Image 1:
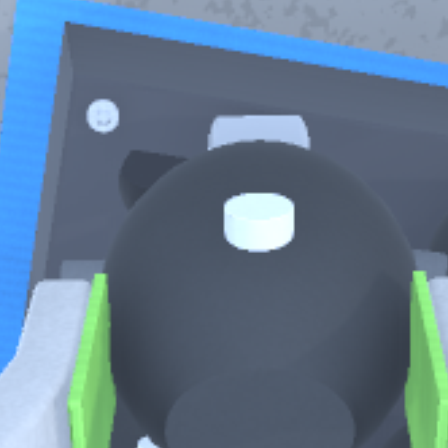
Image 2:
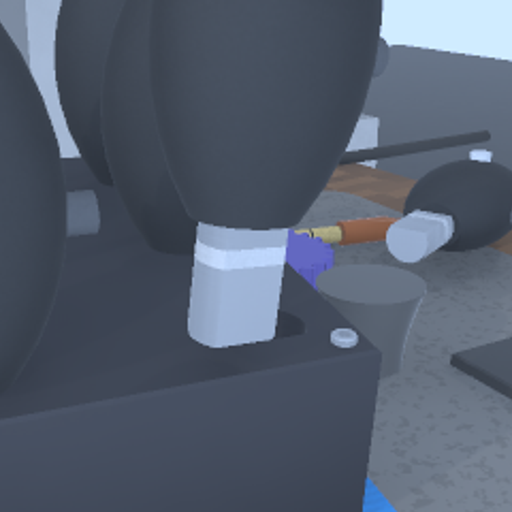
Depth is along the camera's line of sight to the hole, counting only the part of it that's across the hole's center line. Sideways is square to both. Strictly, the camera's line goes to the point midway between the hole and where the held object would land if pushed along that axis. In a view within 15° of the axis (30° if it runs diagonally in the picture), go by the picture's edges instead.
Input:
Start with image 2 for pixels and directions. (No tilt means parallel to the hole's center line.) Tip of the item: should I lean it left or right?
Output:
Right.
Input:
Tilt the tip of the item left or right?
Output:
Right
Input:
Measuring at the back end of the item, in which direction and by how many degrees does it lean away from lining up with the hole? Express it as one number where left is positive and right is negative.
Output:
-4°
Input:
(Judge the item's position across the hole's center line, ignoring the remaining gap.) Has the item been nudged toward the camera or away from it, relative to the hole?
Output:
Toward it
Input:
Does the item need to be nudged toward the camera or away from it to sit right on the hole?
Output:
Away from it
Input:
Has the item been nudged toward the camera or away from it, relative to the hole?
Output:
Toward it
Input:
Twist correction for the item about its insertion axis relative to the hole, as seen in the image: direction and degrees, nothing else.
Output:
clockwise 12°
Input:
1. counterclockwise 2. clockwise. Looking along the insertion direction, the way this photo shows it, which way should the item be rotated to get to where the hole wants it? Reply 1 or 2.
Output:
2
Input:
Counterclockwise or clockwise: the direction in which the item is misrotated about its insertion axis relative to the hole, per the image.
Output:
counterclockwise
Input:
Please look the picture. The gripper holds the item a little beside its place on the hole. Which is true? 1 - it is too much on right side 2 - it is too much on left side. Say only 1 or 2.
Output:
2
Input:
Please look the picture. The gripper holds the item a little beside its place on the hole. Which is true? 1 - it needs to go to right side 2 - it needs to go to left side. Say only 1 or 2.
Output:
1
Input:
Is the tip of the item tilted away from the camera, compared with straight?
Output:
No
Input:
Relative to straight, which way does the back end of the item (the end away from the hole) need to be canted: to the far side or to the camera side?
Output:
Camera side
